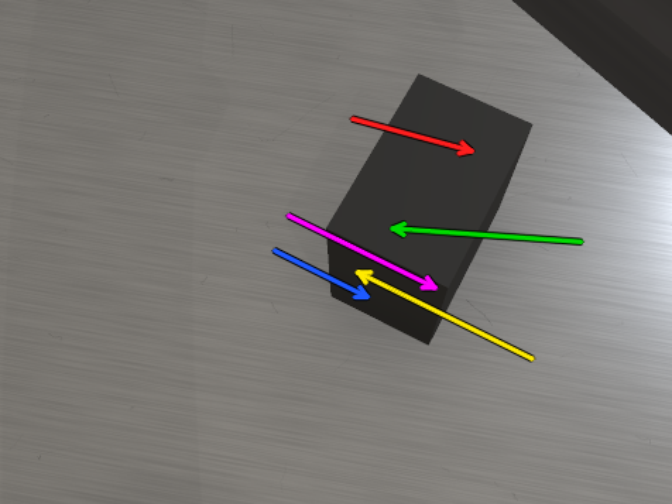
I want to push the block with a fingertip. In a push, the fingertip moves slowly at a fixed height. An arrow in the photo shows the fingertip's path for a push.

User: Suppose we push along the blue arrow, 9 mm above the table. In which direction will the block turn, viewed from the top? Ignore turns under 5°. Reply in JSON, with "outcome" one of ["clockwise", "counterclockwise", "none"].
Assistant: {"outcome": "counterclockwise"}

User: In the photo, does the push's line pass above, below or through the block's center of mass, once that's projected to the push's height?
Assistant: Below it

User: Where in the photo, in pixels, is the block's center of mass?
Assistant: [423, 217]

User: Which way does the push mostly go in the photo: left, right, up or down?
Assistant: right

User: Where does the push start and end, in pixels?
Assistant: From [274, 250] to [367, 297]
